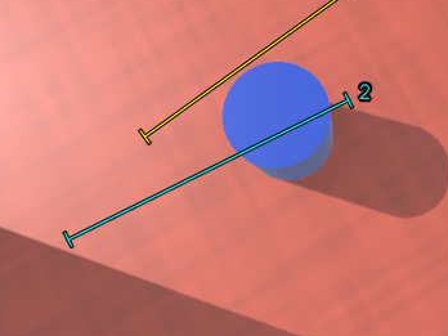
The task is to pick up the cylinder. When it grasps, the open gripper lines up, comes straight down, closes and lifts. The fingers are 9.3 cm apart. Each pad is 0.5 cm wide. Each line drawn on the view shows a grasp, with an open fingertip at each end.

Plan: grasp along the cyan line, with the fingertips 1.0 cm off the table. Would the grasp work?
Yes.
